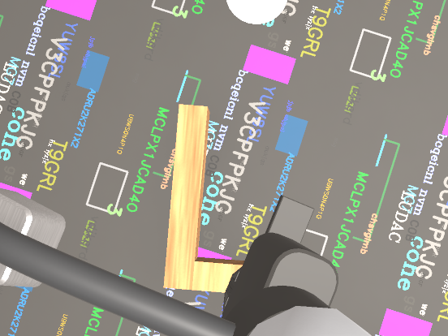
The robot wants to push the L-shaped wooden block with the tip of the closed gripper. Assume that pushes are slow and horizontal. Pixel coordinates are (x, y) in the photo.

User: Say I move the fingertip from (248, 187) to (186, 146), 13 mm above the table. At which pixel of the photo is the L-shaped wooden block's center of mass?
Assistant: (216, 230)

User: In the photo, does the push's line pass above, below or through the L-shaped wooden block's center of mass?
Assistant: Above it

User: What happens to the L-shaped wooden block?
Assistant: It slides, and turns counterclockwise by about 10° (seen from above).
